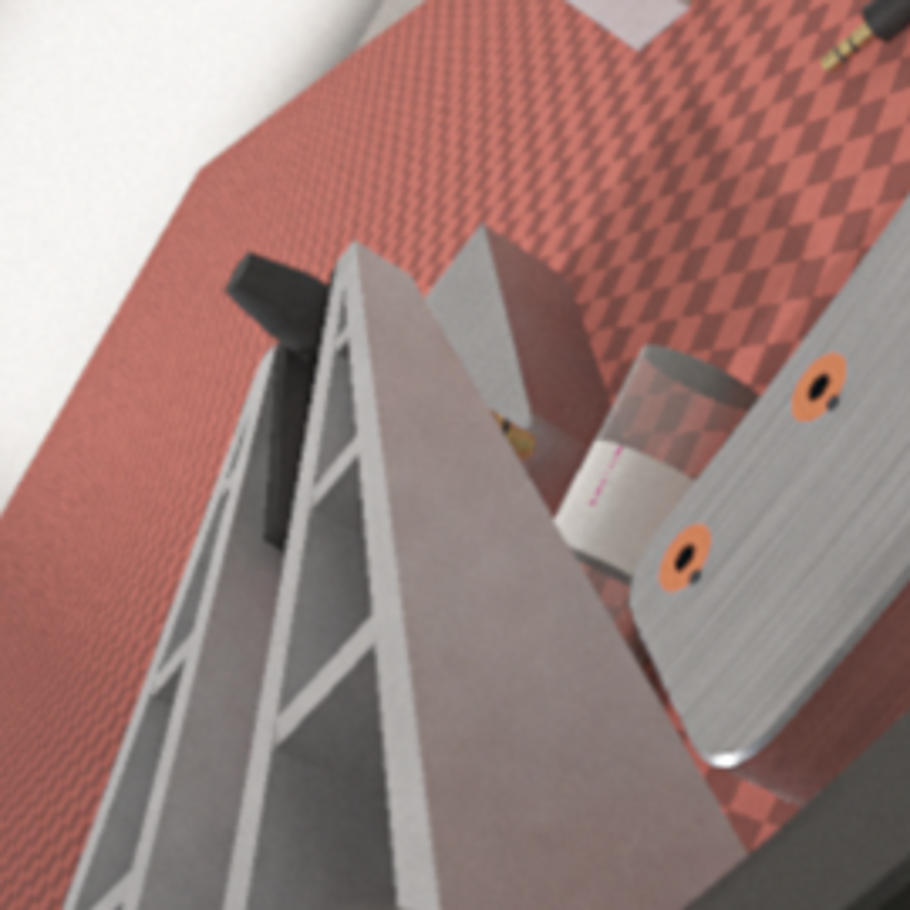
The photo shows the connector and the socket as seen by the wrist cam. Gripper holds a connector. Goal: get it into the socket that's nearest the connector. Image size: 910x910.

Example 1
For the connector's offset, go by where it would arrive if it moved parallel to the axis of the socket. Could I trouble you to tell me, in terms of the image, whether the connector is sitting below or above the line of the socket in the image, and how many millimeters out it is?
Above, 1.7 mm

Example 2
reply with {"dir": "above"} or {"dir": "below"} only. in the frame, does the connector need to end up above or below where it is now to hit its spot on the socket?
{"dir": "below"}
